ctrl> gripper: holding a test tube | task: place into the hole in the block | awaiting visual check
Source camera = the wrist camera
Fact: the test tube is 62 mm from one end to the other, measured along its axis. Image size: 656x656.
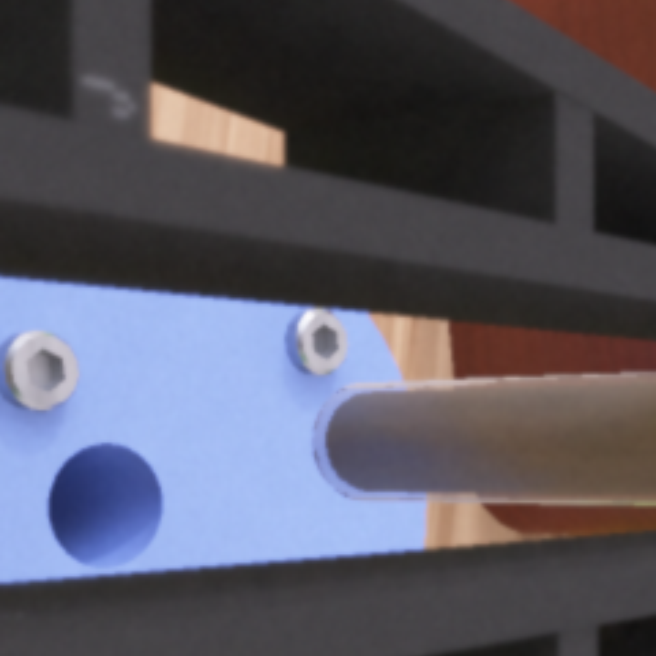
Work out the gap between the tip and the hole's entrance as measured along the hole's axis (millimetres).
24.8
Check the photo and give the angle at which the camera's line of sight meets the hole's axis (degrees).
35.4
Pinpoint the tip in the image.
(354, 442)
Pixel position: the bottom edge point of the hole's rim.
(106, 568)
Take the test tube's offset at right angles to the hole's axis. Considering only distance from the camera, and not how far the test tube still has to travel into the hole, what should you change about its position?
Move it closer to the camera
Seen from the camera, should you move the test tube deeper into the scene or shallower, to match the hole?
Shallower
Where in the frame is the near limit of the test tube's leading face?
(312, 440)
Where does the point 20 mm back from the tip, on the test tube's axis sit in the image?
(536, 440)
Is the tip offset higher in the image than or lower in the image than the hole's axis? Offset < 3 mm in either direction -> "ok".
higher
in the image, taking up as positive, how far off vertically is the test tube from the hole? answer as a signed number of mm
+5.7 mm
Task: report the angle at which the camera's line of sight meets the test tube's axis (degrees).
43.3
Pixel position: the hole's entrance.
(107, 505)
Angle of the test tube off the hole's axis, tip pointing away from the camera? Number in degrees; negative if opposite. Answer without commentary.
0.0
